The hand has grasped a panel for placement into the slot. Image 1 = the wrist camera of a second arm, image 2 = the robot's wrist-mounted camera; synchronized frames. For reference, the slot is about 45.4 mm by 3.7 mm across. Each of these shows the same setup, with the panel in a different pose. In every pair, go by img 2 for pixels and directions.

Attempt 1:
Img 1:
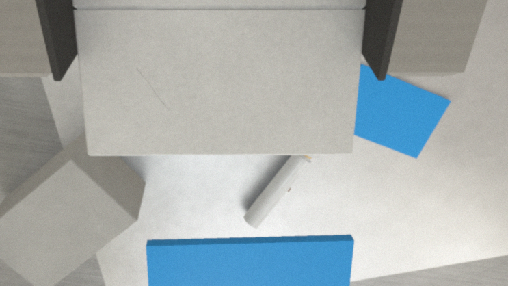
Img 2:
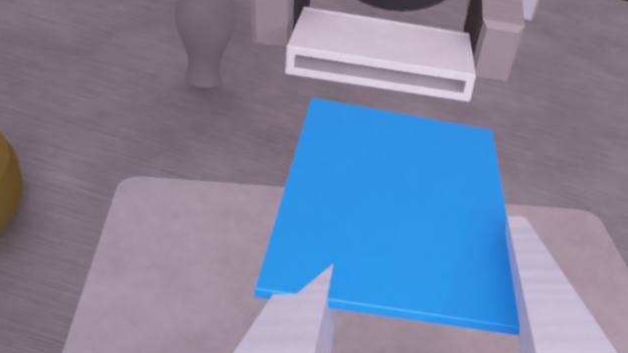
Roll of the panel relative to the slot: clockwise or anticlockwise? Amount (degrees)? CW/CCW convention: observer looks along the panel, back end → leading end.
Clockwise, 2 degrees

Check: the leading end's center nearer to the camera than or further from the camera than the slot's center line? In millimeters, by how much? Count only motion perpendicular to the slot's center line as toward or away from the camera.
Further, 0.6 mm

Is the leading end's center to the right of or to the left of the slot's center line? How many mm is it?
Right, 6.4 mm

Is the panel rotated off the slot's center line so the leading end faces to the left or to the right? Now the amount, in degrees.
0 degrees
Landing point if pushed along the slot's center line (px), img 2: [404, 78]
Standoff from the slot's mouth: 21.4 mm

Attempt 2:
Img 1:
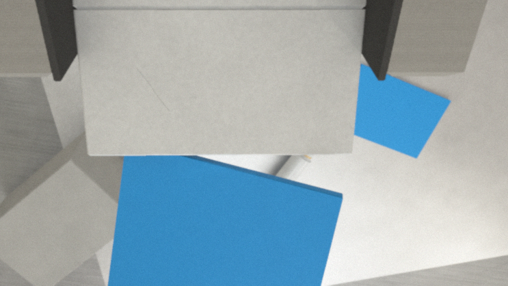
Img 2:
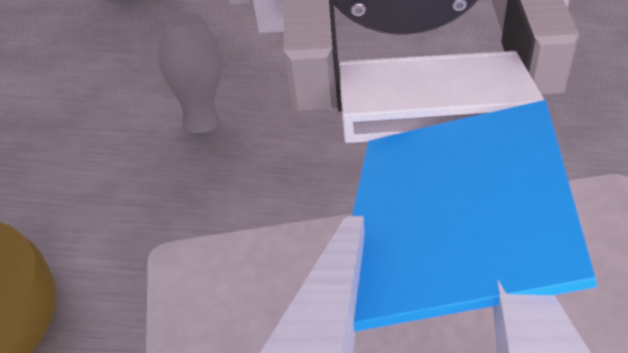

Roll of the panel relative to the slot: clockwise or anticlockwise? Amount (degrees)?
Anticlockwise, 15 degrees

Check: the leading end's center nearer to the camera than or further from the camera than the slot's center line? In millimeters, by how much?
Nearer, 0.8 mm

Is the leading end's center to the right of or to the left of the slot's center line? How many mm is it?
Right, 2.3 mm

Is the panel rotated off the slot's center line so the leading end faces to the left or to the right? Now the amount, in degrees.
Right, 8 degrees
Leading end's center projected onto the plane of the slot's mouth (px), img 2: [453, 116]
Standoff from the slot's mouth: 3.4 mm

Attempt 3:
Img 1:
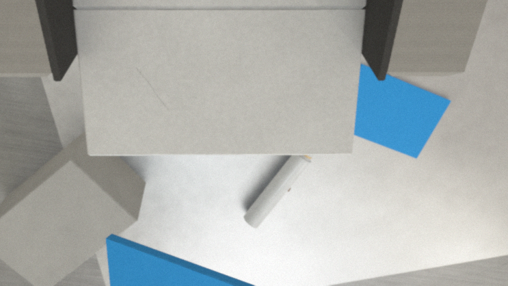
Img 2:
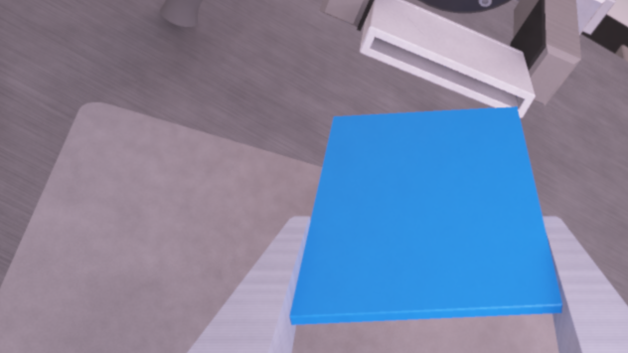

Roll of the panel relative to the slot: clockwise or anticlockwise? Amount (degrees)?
Anticlockwise, 28 degrees

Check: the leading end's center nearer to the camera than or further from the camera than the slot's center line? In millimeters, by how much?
Nearer, 3.1 mm

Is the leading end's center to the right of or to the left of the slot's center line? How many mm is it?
Left, 6.4 mm

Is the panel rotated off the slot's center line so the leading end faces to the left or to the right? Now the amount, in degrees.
0 degrees
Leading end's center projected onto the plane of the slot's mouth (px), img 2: [425, 65]
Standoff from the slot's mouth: 27.4 mm

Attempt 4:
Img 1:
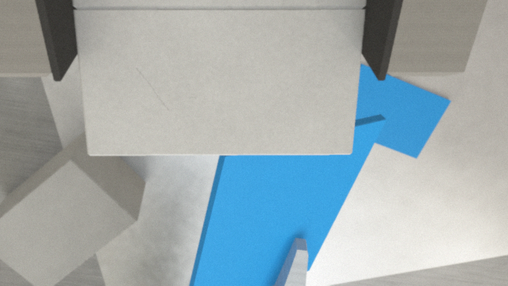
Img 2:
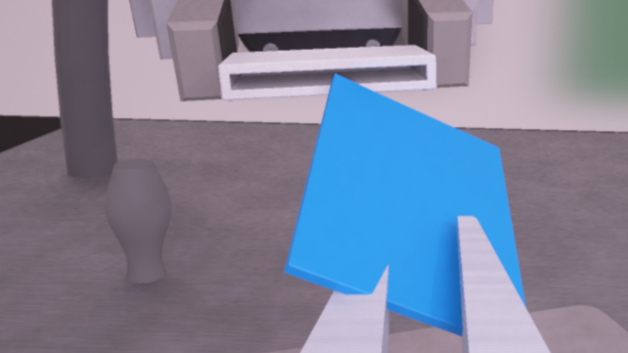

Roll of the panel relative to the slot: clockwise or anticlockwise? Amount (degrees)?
Clockwise, 27 degrees

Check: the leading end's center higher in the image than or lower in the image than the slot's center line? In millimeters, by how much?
Lower, 9.2 mm

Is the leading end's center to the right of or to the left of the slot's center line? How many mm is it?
Right, 20.3 mm

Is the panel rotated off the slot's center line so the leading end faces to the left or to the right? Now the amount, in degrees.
Right, 9 degrees
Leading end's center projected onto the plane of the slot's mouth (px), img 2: [417, 114]
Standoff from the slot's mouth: 1.1 mm
